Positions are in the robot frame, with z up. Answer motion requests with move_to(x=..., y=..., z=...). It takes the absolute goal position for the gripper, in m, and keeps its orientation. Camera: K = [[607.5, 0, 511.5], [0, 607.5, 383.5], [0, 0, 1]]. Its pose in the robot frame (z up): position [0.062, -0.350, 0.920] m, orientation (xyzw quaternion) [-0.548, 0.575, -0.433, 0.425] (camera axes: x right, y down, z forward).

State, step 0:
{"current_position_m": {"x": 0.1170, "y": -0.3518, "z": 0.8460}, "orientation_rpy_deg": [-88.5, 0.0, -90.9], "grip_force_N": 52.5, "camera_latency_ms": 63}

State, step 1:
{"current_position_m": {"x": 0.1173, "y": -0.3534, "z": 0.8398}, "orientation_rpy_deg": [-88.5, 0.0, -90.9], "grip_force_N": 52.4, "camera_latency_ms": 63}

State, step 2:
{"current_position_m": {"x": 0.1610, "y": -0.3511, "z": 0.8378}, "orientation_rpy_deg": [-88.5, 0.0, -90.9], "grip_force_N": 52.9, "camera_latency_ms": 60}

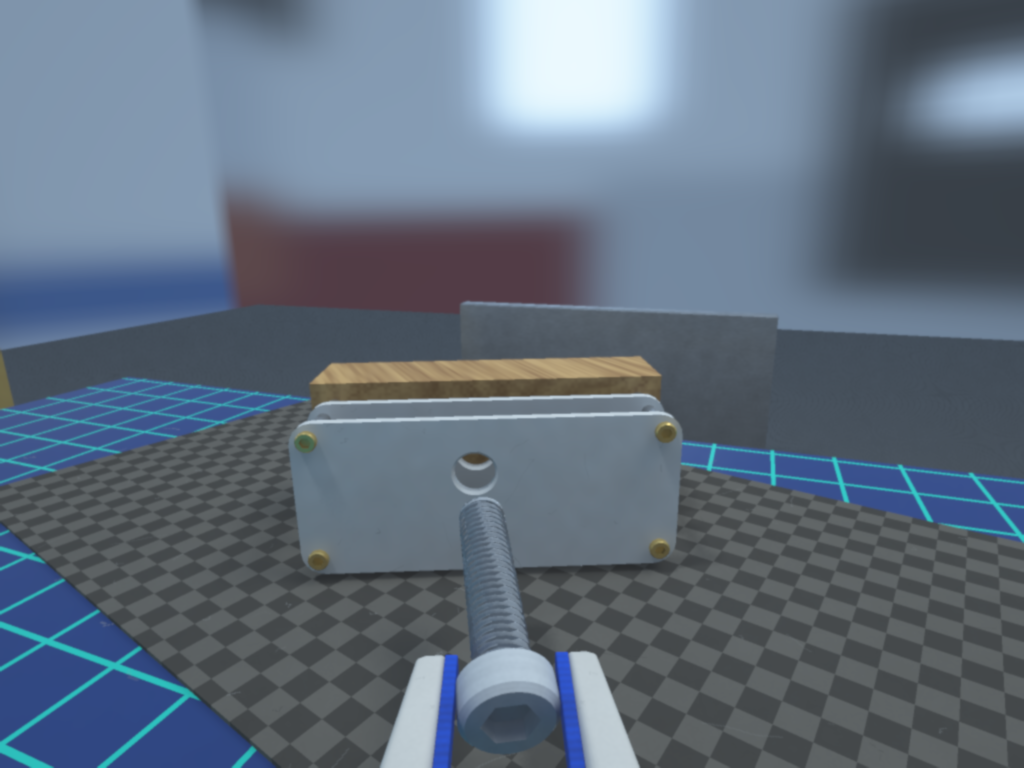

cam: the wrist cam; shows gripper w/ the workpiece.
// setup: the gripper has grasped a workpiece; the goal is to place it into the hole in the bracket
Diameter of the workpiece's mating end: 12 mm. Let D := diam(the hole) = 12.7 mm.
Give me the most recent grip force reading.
52.9 N
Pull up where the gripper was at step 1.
{"x": 0.1173, "y": -0.3534, "z": 0.8398}
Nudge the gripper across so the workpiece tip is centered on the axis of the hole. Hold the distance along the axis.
move_to(x=0.1610, y=-0.3487, z=0.8365)
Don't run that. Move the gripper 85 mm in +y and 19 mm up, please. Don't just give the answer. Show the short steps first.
Now at {"x": 0.1610, "y": -0.3511, "z": 0.8378}
Move by {"x": 0.0000, "y": 0.0850, "z": 0.0190}
x: 0.1610 + 0.0000 = 0.1610
y: -0.3511 + 0.0850 = -0.2661
z: 0.8378 + 0.0190 = 0.8568
So: move_to(x=0.1610, y=-0.2661, z=0.8568)
